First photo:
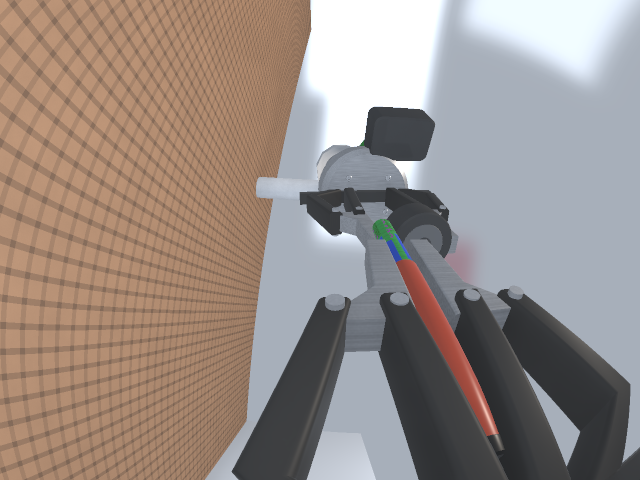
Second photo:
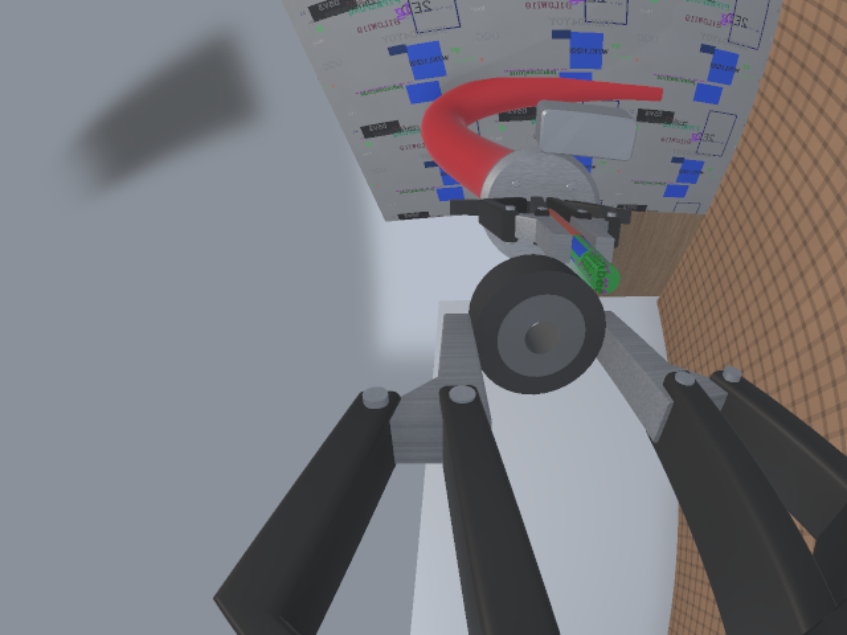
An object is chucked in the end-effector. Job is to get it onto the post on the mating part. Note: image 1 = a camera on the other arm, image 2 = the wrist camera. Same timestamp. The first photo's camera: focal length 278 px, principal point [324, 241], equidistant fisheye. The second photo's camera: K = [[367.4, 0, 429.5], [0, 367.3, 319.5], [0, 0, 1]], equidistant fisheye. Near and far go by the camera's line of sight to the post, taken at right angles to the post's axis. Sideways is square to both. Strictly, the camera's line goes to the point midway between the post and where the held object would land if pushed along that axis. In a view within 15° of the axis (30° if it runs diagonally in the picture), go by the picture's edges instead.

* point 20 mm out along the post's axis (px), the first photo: [375, 214]
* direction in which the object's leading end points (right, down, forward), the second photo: [0.01, -0.42, 0.91]
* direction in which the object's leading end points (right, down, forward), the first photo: [0.13, 0.42, -0.90]
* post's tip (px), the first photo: [382, 228]
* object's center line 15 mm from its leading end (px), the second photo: [541, 336]
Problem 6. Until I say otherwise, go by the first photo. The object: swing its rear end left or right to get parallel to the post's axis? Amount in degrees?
right, 8 deg
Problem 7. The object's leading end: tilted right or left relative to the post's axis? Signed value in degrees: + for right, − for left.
8
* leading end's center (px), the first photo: [423, 246]
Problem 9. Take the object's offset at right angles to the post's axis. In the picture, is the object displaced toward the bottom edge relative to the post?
Yes
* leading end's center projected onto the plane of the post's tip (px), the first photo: [424, 248]
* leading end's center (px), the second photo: [528, 312]
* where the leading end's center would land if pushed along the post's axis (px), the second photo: [527, 309]
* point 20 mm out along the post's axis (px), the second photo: [628, 306]
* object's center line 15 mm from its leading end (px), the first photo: [411, 234]
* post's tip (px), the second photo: [605, 279]
